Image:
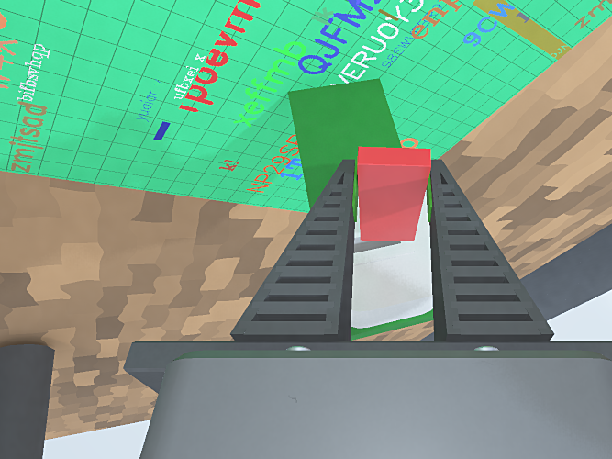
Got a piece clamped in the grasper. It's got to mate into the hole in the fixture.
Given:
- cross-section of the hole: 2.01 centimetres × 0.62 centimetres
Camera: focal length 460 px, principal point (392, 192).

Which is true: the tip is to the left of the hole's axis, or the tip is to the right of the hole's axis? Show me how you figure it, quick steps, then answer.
Tip at (387, 233), hole at (373, 241)
Gap along the axis ≈ 9.0 mm
Pushed straight in, it lands at (386, 243)
Its miss has a component of 12.3 px right
Scale that way ≈ 2.6 px/mm
Offset = 12.3 / 2.6 = 4.7 mm
=> right
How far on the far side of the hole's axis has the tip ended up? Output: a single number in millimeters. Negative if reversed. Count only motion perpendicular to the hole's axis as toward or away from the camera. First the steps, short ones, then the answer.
Tip at (387, 233), hole at (373, 241)
Gap along the axis ≈ 9.0 mm
Pushed straight in, it lands at (386, 243)
Its miss has a component of 1.3 px to the near side
Scale that way ≈ 2.39 px/mm
Offset = 1.3 / 2.39 = 0.5 mm
=> -0.5
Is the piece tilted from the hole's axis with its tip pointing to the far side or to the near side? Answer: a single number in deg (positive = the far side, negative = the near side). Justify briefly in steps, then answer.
Tip at (387, 233)
50 mm back along its center line: (393, 161)
If it were straight, that would be at (396, 155)
The difference has a component of 5.9 px to the near side
At about 3.03 px/mm, that's 5.9 / 3.03 = 1.9 mm
Its back end leans asin(1.9 / 50) = 2° that way, so its tip points to the far side
=> 2
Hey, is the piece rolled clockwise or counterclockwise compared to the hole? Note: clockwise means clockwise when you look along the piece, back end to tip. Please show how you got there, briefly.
Across its tip, its midline runs from (360, 233) to (413, 234)
Matched to the hole, that would run from (361, 239) to (412, 228)
So it's rolled about 15° clockwise
=> clockwise
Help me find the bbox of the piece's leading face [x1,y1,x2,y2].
[360, 226, 414, 241]
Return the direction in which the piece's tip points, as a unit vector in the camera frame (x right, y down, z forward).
[-0.05, 0.47, 0.88]
